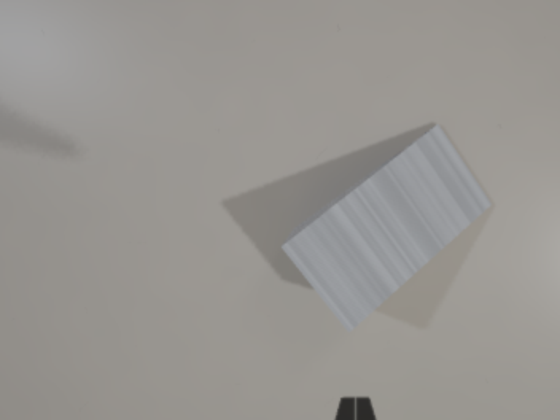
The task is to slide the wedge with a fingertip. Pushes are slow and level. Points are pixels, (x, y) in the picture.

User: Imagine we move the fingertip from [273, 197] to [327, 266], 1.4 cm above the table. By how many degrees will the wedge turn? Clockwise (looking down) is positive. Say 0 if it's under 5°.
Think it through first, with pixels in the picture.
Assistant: In the picture, it goes mostly down.
The center of mass is at [372, 236].
The push's line passes left of the center of mass.
Pushing down, left of the center of mass, turns it counterclockwise.
Answer: -29
